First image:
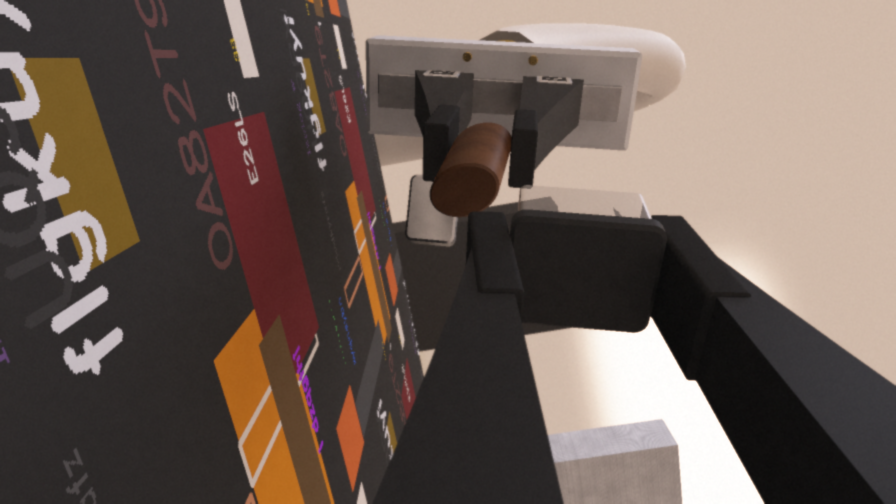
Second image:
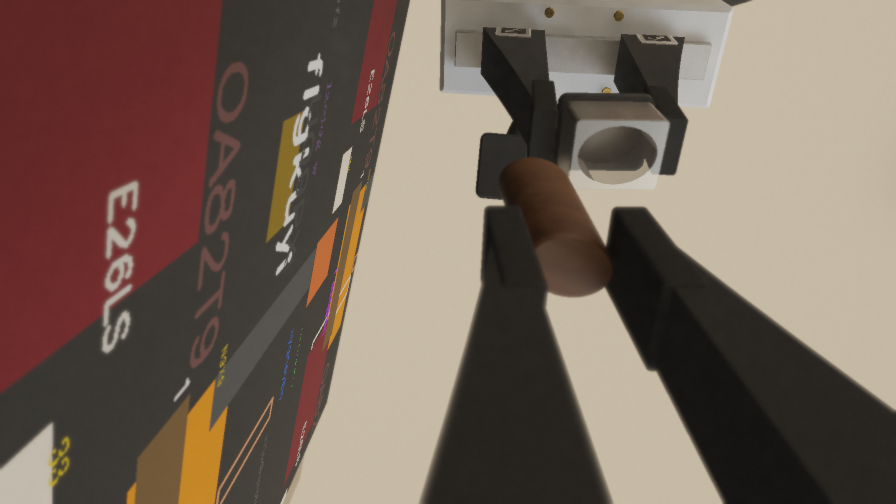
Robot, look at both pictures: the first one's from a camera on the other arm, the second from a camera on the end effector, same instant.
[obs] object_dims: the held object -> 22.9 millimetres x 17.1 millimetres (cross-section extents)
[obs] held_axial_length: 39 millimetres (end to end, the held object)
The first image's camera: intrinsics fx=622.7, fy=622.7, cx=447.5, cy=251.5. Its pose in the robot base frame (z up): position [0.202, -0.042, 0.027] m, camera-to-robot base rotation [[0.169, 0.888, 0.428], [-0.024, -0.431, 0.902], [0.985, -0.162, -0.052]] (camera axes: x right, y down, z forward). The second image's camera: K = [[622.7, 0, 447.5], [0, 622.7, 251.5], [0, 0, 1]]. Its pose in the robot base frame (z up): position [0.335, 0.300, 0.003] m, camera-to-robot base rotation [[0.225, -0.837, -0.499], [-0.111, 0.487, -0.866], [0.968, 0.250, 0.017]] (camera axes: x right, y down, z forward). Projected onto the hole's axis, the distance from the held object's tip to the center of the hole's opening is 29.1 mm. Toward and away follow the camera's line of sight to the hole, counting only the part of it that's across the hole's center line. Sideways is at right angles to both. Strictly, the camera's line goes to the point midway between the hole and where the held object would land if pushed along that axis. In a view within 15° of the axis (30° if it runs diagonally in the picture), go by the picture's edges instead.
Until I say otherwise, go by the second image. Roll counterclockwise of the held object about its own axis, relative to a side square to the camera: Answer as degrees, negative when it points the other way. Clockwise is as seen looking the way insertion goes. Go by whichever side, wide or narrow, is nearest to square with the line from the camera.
33
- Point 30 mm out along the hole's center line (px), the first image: [569, 190]
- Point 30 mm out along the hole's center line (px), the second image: [645, 196]
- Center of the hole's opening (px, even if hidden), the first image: [575, 233]
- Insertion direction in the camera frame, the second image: [-0.03, -0.52, 0.85]
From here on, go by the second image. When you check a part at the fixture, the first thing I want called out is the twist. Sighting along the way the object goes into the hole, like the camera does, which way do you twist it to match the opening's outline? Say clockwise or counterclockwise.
counterclockwise
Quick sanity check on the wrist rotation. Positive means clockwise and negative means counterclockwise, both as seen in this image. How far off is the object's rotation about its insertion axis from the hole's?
30°
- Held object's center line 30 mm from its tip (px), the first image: [478, 155]
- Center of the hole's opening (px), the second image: [617, 156]
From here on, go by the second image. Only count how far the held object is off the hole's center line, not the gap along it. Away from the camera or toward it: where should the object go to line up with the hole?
Away from it
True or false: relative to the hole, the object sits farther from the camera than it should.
False
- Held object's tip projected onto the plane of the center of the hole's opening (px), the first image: [452, 232]
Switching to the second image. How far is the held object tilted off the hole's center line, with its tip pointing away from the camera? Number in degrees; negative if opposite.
-5
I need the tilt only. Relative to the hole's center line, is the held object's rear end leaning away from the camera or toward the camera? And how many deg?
Away, 5°
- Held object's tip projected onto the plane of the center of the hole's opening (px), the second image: [521, 147]
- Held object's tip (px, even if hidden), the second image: [535, 186]
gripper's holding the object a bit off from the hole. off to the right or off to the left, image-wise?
to the left
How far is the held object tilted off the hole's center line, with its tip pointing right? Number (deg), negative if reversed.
-1
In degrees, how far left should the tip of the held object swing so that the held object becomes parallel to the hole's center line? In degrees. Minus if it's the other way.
-1
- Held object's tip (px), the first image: [463, 191]
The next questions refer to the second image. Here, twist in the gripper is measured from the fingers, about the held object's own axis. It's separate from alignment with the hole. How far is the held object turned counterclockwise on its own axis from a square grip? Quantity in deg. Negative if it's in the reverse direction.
-30
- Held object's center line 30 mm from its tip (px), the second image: [561, 246]
